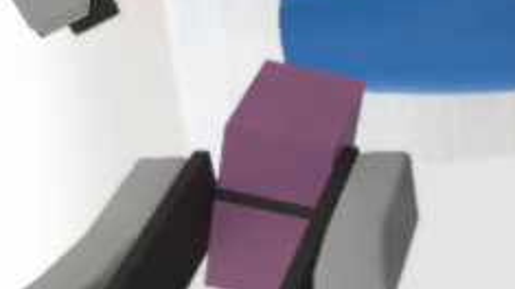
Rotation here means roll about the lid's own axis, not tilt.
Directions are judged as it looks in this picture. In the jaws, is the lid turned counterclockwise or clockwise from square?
clockwise
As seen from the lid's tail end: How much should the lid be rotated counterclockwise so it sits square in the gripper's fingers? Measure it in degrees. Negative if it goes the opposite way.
17
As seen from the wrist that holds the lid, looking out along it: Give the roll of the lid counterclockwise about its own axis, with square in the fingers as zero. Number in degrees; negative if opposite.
-17
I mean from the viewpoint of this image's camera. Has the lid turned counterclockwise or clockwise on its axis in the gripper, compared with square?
clockwise
